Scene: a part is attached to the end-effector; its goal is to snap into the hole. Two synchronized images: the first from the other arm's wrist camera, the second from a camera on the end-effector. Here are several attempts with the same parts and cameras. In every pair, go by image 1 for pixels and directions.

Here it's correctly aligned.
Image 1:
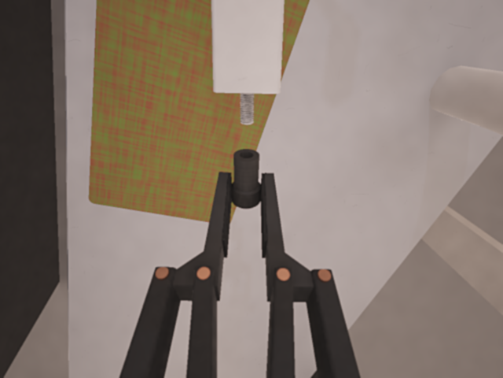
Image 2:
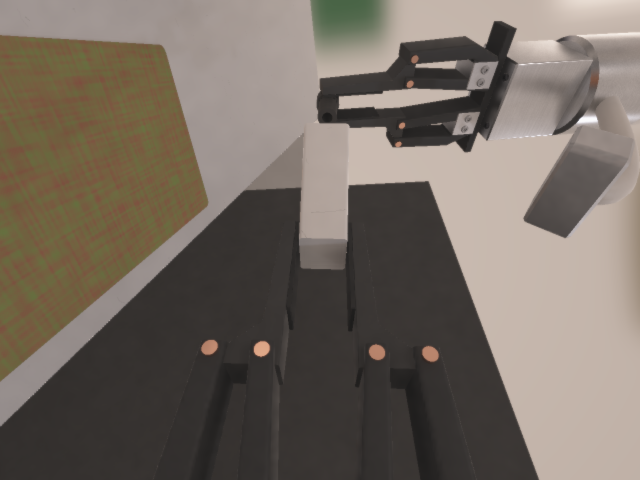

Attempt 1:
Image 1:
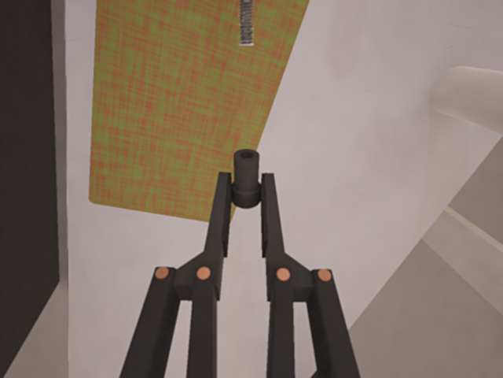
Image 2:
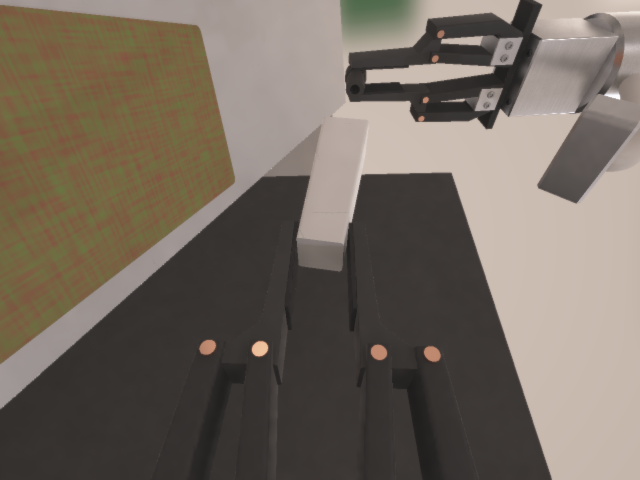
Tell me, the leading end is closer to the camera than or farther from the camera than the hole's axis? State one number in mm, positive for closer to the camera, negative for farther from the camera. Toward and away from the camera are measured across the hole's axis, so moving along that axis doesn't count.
-2.9
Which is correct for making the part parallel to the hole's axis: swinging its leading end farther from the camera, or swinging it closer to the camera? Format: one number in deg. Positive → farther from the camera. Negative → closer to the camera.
+4.1
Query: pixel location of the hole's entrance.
(246, 154)
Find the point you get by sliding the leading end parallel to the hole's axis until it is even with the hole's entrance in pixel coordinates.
(245, 152)

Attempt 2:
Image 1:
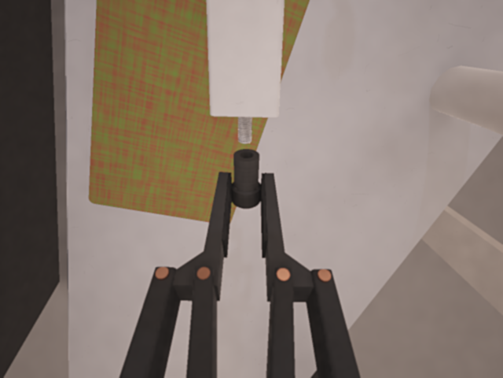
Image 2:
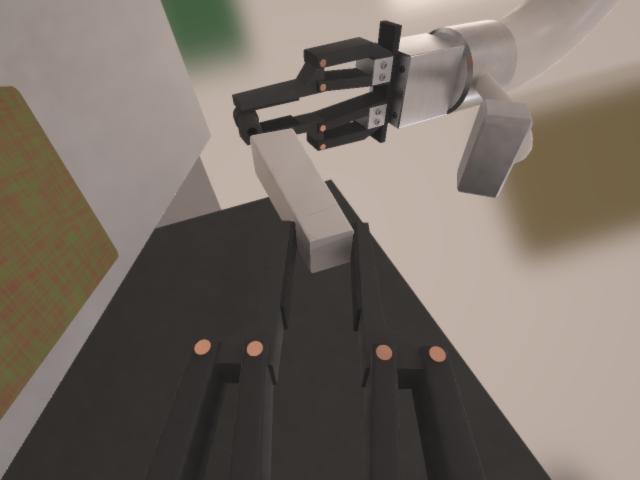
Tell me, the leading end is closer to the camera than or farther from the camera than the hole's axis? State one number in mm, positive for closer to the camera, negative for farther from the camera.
+6.8
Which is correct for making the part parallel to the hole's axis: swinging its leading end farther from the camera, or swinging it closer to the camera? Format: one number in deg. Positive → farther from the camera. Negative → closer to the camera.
-2.4
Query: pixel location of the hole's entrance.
(246, 154)
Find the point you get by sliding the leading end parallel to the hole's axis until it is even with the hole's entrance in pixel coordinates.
(244, 161)

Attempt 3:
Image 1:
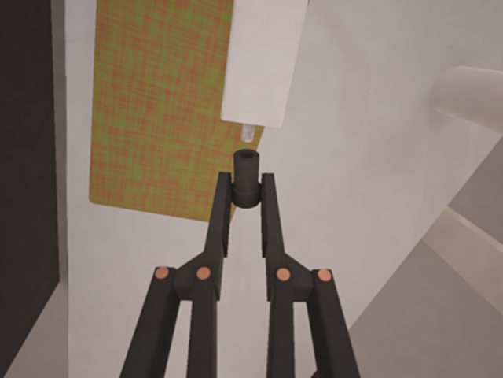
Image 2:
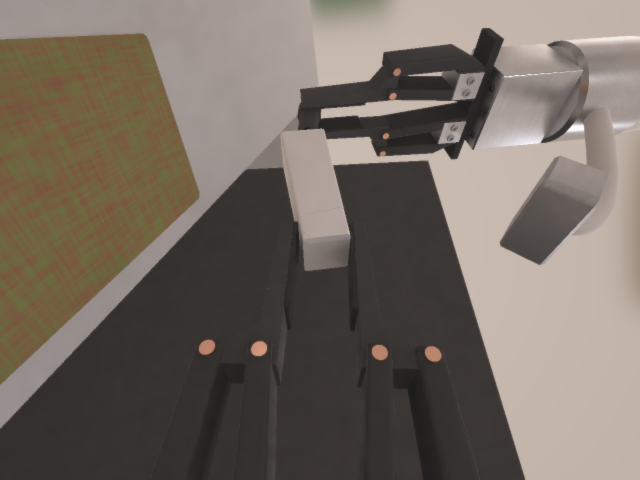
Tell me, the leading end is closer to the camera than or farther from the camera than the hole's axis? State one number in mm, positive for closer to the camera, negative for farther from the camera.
-4.1
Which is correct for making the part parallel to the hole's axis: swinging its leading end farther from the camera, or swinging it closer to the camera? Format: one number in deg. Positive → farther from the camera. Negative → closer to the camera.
-10.3
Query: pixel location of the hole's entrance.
(246, 154)
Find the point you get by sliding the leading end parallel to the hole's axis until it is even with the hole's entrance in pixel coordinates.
(246, 150)

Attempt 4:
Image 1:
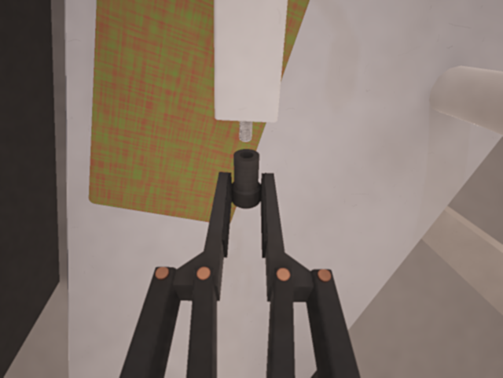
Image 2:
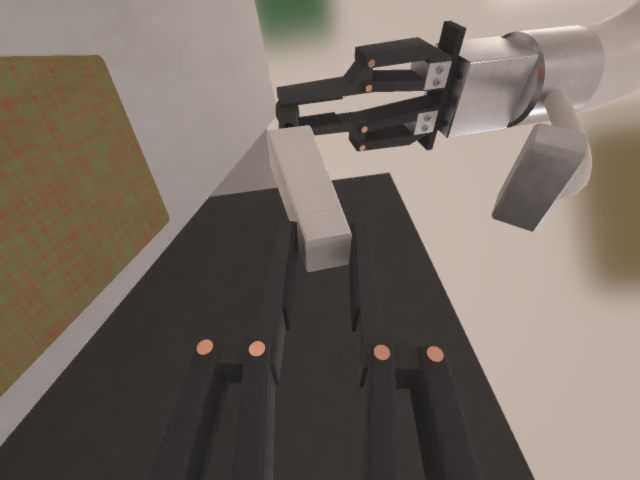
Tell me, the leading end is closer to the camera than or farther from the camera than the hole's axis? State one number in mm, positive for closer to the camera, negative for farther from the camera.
-2.5
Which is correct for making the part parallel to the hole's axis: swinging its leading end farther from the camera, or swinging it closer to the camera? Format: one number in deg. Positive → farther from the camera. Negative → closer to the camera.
-7.8
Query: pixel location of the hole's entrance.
(246, 154)
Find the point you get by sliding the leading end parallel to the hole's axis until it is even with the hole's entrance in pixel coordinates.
(245, 152)

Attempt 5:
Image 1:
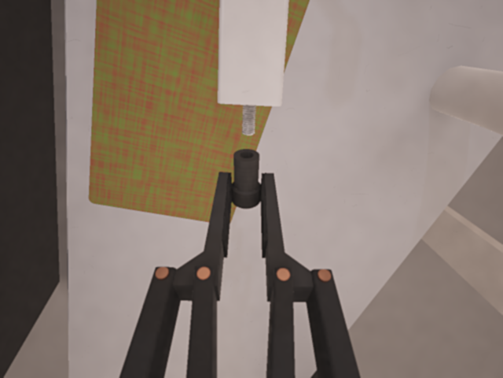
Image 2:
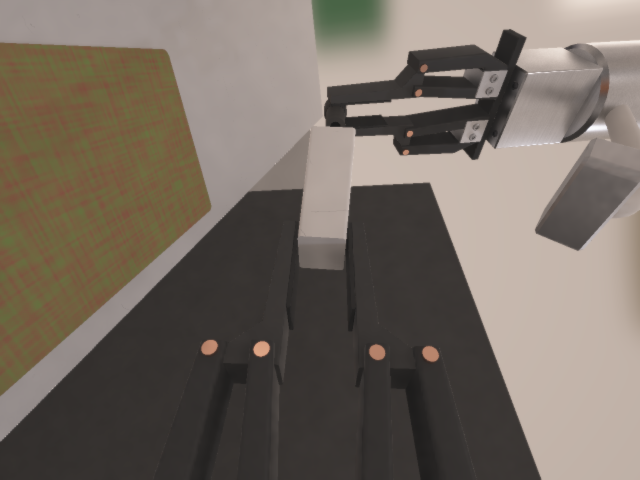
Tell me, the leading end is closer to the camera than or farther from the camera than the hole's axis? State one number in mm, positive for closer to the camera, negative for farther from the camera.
-1.0
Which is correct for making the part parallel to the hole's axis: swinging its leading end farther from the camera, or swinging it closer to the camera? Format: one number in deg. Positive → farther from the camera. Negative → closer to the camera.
+2.7
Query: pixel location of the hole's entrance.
(246, 154)
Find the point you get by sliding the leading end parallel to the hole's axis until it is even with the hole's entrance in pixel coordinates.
(247, 153)
